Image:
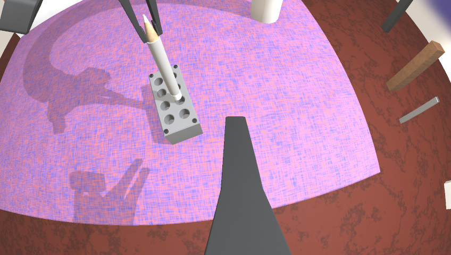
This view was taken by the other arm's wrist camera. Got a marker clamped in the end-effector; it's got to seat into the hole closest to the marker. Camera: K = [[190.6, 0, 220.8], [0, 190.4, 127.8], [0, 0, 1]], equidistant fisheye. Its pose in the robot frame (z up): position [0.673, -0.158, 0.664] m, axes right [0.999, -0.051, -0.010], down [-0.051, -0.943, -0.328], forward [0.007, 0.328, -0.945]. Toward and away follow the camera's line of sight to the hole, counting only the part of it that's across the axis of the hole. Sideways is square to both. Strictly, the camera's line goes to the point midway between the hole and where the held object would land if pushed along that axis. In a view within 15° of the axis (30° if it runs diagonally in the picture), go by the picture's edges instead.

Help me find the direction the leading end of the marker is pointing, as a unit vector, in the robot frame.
[0.02, -0.06, -1.00]
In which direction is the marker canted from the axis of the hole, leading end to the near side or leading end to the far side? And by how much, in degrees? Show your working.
If it were straight, the marker would be seen about 32° from end-on
It's seen about 35° from end-on
Its tail end leans 35 - 32 = 3° to the far side, so its leading end points to the near side
Answer: 3 degrees to the near side
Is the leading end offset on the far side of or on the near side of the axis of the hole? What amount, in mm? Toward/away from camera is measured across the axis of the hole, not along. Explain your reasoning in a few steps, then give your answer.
Leading end at (177, 96), hole at (179, 99)
Gap along the axis ≈ 9.1 mm
Pushed straight in, it lands at (178, 99)
Its miss has a component of 0.9 px to the far side
Scale that way ≈ 0.56 px/mm
Offset = 0.9 / 0.56 = 1.6 mm
Answer: 1.6 mm to the far side
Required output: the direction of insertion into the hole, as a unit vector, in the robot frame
[0.00, 0.00, -1.00]
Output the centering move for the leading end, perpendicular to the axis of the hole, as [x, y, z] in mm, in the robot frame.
[1.9, -1.0, 0.0]
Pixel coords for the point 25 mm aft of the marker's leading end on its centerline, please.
(172, 87)
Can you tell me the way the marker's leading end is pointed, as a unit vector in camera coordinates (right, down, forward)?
[0.03, 0.38, 0.93]
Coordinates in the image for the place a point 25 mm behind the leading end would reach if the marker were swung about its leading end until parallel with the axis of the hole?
(173, 87)
